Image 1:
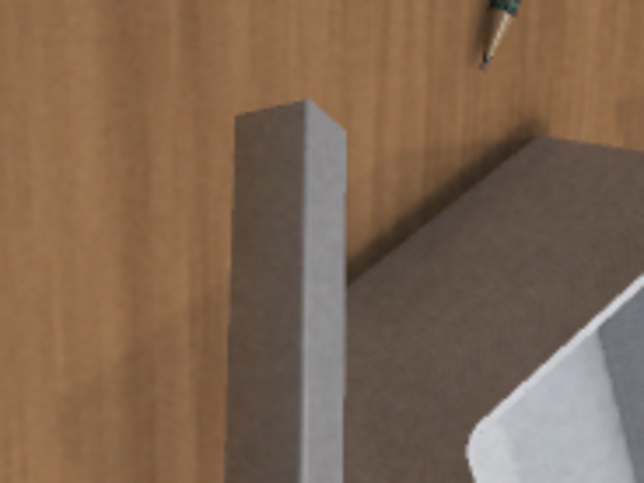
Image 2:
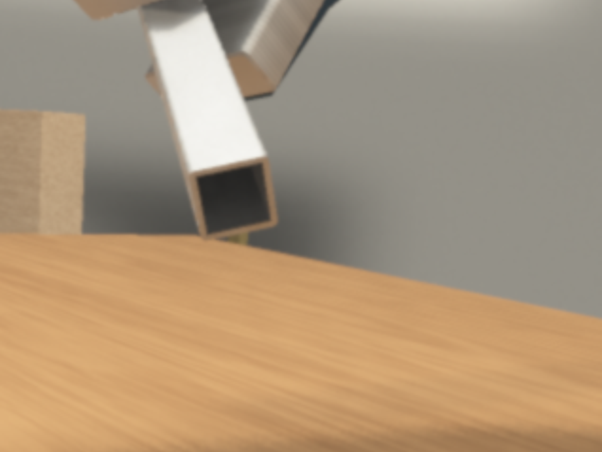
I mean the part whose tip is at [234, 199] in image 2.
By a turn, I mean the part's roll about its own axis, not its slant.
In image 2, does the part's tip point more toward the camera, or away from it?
Toward

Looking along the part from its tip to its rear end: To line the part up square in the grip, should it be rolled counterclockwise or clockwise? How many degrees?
Counterclockwise, 29 degrees

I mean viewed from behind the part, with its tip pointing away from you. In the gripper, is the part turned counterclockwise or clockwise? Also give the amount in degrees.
Counterclockwise, 29 degrees
